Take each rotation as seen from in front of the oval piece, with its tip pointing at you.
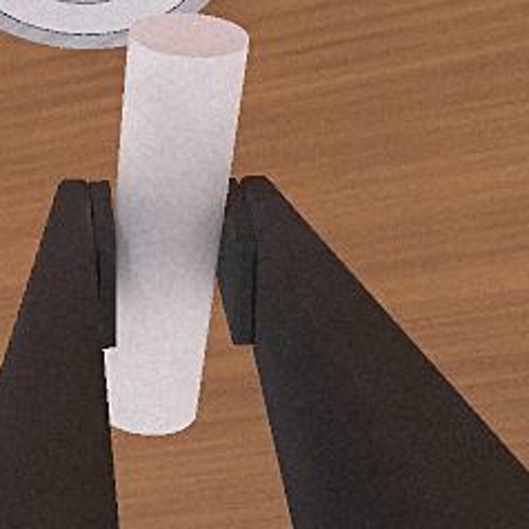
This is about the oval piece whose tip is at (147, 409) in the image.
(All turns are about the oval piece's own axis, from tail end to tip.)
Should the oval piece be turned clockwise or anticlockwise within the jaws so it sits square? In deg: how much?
Clockwise, 4.1°

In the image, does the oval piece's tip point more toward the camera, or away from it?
Away

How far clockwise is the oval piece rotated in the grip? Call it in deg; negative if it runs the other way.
-4.1
